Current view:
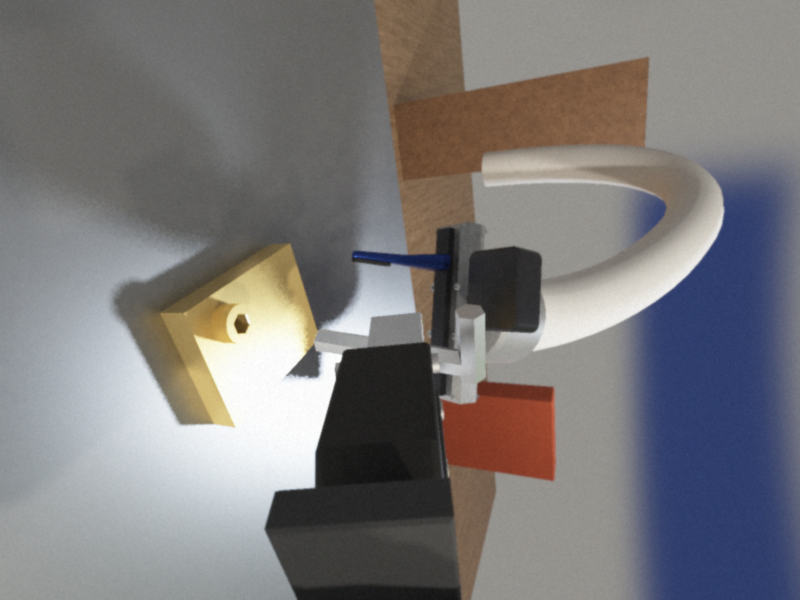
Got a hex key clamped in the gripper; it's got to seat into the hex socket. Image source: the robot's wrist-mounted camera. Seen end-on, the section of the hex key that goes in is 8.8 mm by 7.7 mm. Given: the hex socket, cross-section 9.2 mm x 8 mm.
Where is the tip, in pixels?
(319,339)

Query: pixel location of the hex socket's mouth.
(242,323)

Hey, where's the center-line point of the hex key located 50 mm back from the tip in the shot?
(450,360)

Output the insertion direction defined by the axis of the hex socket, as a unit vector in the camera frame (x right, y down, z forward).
[-0.92, 0.00, 0.39]

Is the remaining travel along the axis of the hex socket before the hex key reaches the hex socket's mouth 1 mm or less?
no

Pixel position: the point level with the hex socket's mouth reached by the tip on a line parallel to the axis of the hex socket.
(227,335)

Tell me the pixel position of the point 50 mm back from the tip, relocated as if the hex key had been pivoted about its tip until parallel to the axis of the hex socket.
(450,345)

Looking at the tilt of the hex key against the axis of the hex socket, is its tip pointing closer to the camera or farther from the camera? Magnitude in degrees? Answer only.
closer, 1°

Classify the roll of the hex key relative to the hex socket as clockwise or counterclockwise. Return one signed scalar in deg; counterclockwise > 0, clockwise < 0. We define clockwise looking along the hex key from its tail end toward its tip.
+3

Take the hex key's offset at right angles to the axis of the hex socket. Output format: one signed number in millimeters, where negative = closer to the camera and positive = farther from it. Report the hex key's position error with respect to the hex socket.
-7.9

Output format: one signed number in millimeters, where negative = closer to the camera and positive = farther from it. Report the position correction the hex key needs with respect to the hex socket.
7.9

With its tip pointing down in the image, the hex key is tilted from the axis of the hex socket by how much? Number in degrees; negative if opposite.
-6

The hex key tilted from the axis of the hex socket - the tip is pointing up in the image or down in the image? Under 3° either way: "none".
up
